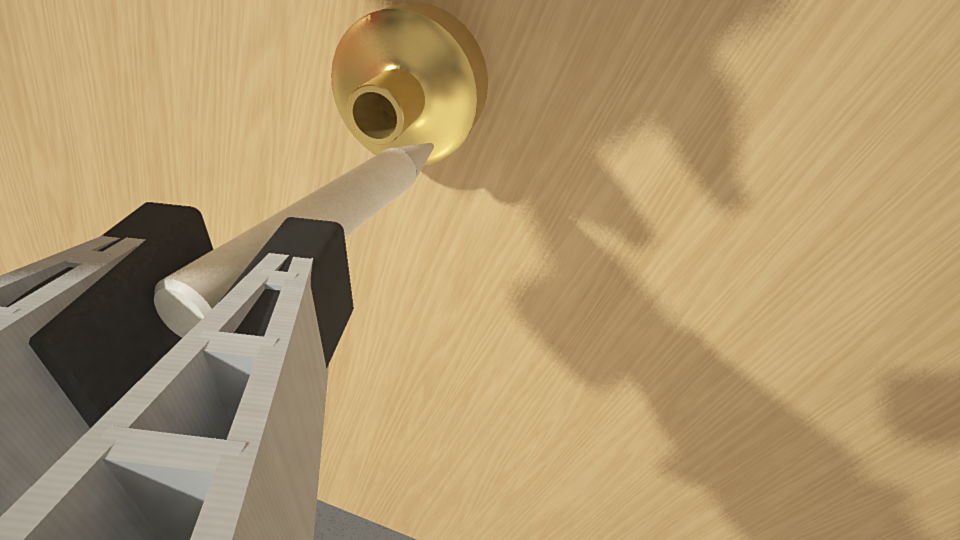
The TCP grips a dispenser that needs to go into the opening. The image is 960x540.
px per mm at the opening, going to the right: 3.0
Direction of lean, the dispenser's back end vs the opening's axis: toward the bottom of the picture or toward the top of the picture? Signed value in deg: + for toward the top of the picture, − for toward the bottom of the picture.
3.2
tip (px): (430, 146)
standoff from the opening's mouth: 3.2 mm
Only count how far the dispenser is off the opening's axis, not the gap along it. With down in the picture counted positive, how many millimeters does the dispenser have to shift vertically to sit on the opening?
-7.3 mm
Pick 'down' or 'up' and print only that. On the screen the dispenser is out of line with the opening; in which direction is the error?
down
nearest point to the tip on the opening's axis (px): (370, 119)
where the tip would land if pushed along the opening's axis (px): (433, 142)
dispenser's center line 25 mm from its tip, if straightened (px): (404, 178)
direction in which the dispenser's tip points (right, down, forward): [0.32, -0.49, 0.81]
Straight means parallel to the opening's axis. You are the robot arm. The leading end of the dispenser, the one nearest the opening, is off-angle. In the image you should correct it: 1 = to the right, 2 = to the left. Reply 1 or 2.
2
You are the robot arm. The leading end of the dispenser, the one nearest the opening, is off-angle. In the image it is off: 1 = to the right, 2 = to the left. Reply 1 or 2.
1
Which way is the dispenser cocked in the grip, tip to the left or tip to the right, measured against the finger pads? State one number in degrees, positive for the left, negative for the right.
-14.0
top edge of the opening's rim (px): (371, 91)
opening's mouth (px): (374, 116)
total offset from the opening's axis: 20.1 mm
